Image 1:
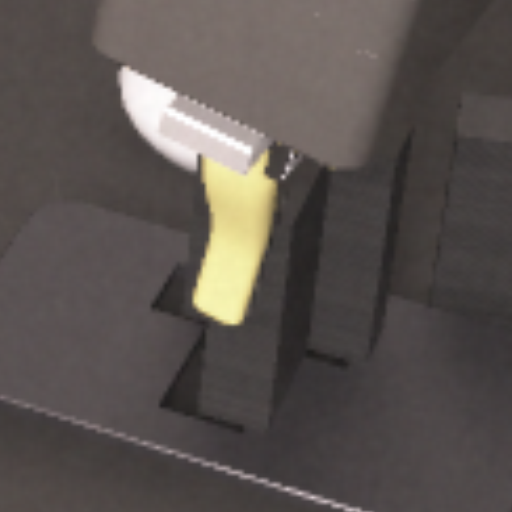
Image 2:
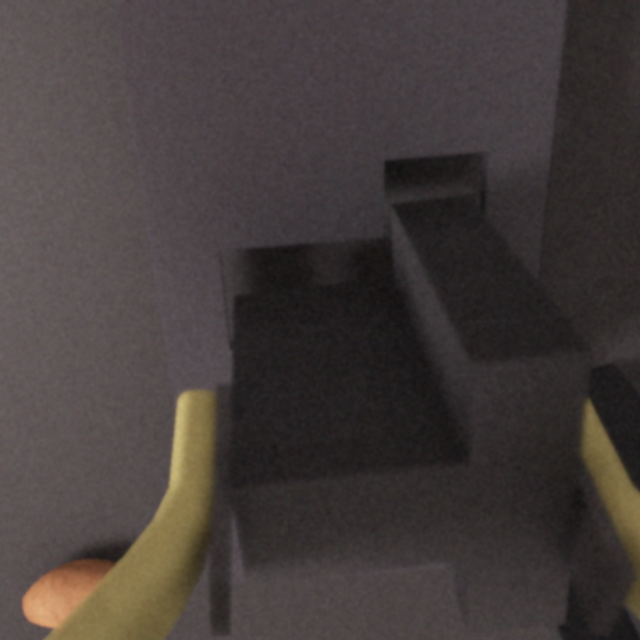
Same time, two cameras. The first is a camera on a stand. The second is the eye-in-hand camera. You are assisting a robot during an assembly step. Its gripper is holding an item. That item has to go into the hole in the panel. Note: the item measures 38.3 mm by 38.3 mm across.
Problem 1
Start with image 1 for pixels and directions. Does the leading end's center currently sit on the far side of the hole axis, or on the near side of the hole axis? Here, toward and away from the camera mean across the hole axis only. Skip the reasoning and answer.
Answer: near side
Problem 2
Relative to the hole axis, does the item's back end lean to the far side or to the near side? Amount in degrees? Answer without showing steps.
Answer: 0 degrees
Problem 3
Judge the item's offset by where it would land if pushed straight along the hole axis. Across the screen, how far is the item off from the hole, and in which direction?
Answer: 5.0 mm to the right
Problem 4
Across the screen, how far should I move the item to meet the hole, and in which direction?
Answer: 5.0 mm to the left
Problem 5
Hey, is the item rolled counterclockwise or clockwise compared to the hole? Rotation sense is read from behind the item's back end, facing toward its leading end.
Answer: counterclockwise
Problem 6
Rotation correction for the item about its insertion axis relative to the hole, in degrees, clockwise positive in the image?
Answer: +2
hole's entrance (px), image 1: (238, 354)
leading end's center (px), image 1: (262, 361)
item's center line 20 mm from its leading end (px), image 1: (271, 285)
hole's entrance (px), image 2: (352, 292)
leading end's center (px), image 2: (353, 321)
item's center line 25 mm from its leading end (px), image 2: (373, 396)
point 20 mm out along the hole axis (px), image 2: (368, 347)
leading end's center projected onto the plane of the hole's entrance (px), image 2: (353, 320)
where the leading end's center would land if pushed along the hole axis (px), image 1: (262, 361)
